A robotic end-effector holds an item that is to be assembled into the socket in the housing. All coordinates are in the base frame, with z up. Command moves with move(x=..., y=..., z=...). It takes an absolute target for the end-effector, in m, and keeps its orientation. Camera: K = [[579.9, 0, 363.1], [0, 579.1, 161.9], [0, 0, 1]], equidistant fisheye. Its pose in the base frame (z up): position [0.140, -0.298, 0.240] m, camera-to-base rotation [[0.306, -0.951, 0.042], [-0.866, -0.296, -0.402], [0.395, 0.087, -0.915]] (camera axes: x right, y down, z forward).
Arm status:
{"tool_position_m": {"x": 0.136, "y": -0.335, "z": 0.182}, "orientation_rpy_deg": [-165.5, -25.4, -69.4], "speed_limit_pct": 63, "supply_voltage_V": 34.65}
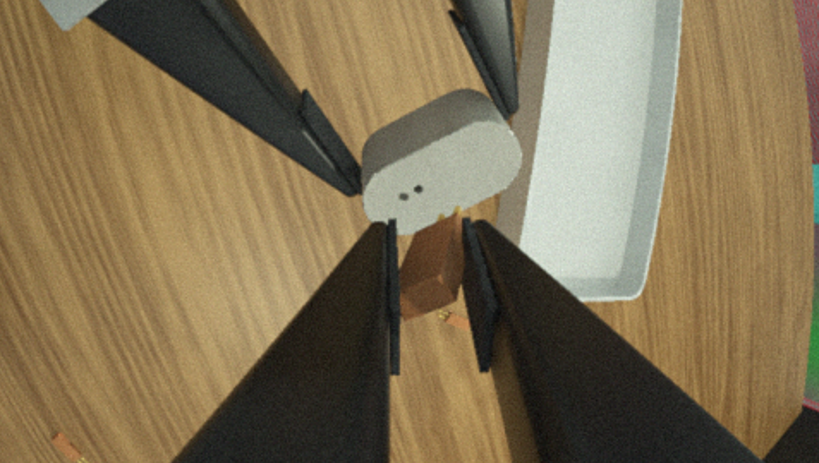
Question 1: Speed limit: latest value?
63%
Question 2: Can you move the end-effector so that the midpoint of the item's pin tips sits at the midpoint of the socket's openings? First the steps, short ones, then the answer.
Now at {"x": 0.136, "y": -0.335, "z": 0.182}
Move by {"x": 0.001, "y": 0.000, "z": -0.012}
x: 0.136 + 0.001 = 0.137
y: -0.335 + 0.000 = -0.335
z: 0.182 - 0.012 = 0.170
=> move(x=0.137, y=-0.335, z=0.170)
